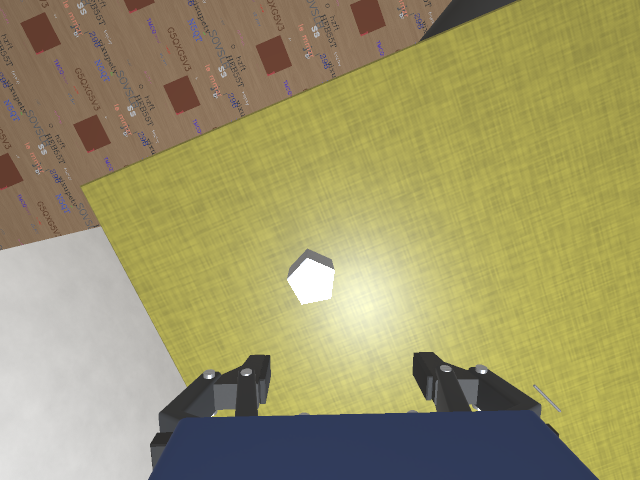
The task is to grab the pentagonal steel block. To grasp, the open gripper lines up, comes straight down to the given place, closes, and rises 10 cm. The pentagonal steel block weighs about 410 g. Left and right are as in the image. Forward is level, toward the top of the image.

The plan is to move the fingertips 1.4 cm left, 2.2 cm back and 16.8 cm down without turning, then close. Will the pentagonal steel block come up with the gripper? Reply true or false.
true
